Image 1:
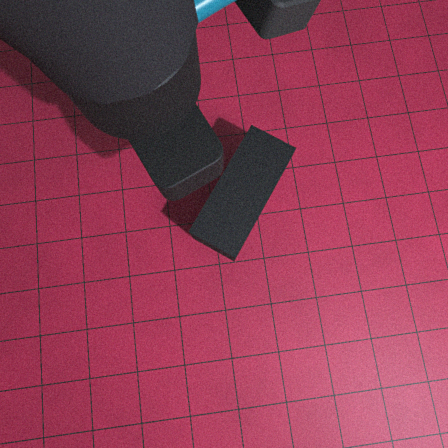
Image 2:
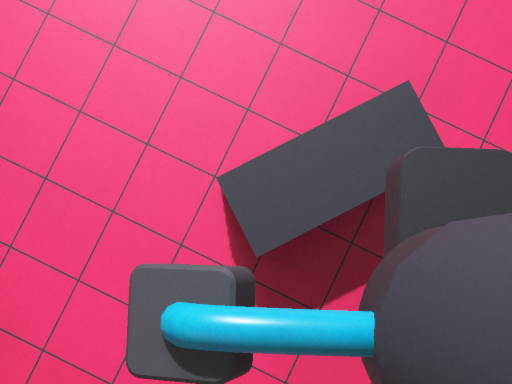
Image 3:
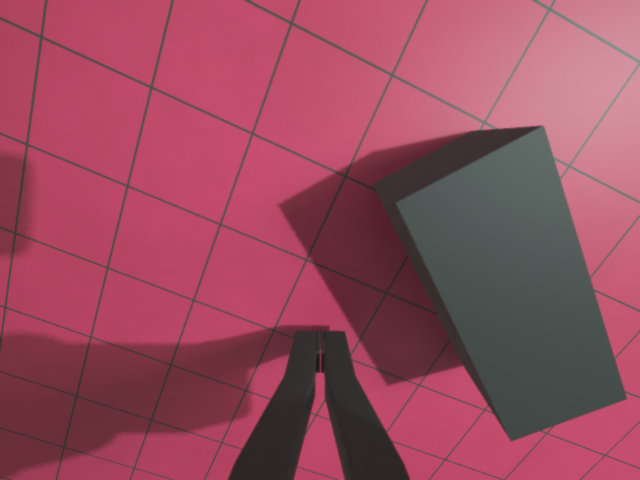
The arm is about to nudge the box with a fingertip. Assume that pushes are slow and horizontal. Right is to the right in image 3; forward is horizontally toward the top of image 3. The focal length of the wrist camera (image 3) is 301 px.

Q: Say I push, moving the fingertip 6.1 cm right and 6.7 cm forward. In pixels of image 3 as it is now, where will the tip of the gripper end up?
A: (472, 198)

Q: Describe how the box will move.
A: It slides, and turns clockwise by about 40° (seen from above).

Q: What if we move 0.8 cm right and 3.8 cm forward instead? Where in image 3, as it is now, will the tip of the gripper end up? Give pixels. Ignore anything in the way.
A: (337, 267)

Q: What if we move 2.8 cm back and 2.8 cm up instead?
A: (319, 440)
